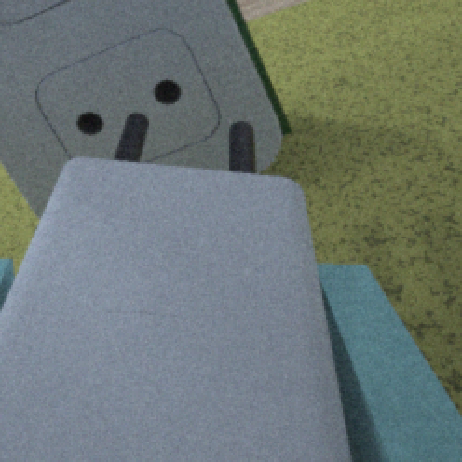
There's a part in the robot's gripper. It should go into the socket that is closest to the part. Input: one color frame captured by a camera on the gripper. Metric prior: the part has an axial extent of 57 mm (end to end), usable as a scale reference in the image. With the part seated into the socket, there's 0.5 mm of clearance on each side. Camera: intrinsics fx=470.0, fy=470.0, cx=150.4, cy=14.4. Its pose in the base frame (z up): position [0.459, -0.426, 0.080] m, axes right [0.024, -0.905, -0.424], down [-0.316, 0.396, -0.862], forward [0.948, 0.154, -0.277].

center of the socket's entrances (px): (128, 108)
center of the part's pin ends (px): (189, 124)
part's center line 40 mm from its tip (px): (160, 362)
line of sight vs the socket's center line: 30°
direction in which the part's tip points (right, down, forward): [0.15, -0.44, 0.89]
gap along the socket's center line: 16 mm
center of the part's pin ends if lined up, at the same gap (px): (122, 151)
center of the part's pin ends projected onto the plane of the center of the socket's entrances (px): (185, 84)
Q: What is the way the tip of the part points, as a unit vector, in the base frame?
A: [0.98, -0.17, 0.07]
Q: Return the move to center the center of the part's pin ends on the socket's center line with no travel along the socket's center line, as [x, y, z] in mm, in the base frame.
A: [0.0, 13.7, -0.1]
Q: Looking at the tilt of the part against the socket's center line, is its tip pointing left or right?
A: right
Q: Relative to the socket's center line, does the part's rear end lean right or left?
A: left
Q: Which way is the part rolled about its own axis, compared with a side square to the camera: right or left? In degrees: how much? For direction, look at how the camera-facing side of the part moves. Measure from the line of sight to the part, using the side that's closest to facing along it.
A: left, 4°
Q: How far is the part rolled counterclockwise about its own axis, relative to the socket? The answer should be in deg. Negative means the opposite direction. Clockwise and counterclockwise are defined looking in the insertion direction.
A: -25
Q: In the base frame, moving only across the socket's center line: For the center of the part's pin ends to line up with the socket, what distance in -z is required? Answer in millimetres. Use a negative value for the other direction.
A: 0
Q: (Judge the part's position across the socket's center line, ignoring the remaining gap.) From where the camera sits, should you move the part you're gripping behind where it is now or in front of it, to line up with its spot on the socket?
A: Behind
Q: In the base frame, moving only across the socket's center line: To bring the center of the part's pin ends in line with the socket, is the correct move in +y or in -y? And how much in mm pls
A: +y, 14 mm
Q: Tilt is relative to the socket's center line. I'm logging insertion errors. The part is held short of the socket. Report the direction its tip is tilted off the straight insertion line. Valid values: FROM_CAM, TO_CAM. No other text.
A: TO_CAM
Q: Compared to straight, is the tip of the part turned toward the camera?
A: Yes
